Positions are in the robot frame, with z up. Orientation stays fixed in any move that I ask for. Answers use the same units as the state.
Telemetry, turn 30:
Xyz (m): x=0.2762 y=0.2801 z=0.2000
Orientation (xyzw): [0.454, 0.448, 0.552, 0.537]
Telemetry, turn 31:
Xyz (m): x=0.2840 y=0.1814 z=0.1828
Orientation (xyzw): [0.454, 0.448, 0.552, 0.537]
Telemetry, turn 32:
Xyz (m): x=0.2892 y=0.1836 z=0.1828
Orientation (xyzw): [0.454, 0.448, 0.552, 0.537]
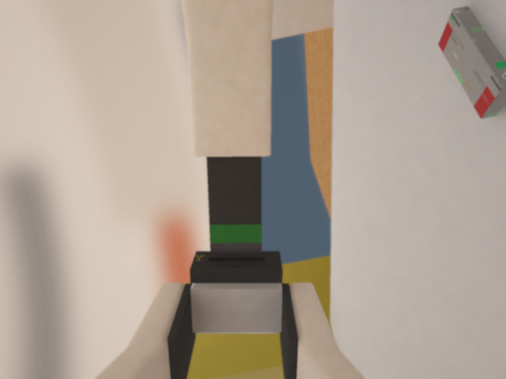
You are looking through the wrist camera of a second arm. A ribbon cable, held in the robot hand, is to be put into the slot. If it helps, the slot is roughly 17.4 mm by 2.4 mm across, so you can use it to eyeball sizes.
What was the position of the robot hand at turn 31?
x=0.2840 y=0.1814 z=0.1828

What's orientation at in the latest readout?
[0.454, 0.448, 0.552, 0.537]
